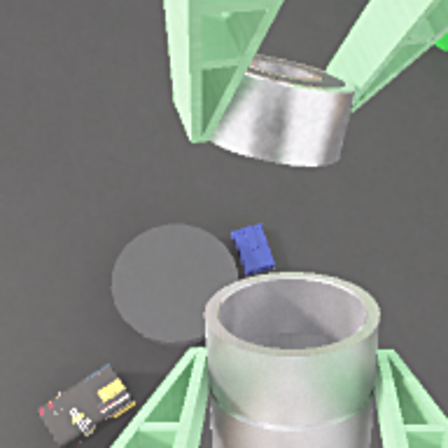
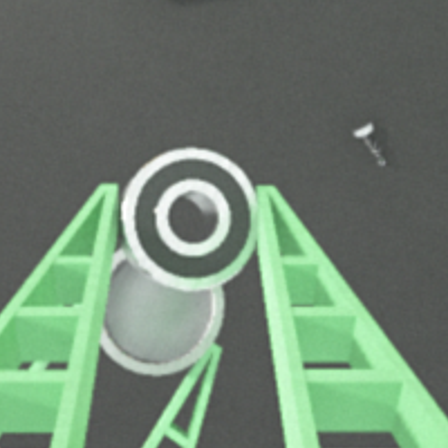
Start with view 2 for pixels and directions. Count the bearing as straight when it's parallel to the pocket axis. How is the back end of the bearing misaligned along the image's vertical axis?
Tilted down
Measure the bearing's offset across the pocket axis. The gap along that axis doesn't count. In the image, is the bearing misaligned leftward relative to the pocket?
No
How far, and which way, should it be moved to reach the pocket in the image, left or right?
4.9 mm left
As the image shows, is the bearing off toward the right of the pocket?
Yes
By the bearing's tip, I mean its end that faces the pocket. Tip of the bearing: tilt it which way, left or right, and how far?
10° to the right
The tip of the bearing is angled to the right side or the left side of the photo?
It is angled to the left side.
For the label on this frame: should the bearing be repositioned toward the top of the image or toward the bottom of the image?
Bottom
